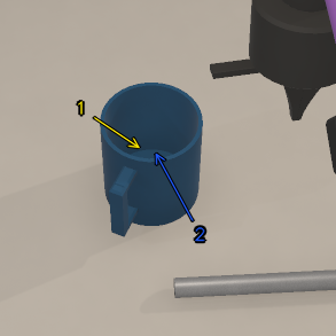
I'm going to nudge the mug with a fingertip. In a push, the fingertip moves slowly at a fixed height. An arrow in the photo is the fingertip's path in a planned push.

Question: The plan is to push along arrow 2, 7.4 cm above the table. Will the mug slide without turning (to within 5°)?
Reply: Yes.
